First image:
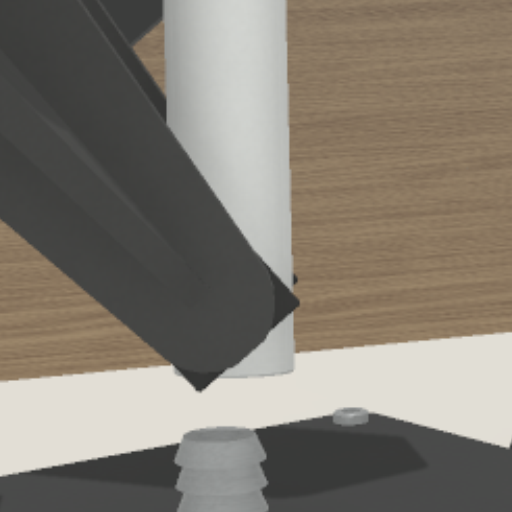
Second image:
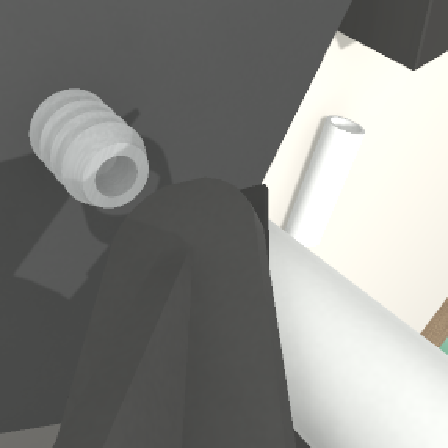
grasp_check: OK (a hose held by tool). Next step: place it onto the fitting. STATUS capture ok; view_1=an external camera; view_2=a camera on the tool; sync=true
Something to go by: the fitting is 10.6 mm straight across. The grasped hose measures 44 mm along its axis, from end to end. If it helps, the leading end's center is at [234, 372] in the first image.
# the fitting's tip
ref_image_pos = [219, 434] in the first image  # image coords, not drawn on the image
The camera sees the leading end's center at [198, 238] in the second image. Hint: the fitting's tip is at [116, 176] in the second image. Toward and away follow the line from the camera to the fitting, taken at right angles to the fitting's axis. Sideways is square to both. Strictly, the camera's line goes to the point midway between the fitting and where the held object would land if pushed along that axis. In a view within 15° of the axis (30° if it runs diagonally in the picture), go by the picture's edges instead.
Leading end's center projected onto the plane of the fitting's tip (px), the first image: [237, 448]
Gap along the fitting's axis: 8.6 mm
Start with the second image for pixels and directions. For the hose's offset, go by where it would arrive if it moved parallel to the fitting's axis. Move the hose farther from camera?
No
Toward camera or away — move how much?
7.6 mm toward the camera.
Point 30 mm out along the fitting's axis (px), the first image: [206, 173]
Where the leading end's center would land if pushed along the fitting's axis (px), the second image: [161, 201]
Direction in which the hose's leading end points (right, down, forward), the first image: [0.03, 0.99, 0.12]
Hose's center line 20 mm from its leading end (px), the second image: [304, 335]
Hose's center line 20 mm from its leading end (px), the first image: [229, 193]
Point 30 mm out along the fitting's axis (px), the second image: [277, 342]
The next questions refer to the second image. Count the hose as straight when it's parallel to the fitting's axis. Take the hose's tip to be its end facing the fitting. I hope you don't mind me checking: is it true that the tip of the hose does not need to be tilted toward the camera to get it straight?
No
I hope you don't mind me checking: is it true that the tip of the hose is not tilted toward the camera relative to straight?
Yes
